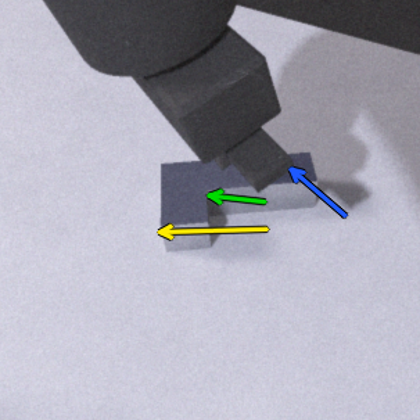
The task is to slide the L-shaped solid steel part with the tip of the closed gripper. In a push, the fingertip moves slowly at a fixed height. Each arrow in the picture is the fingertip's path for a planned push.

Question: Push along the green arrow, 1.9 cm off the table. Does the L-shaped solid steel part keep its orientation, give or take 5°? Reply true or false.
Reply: true
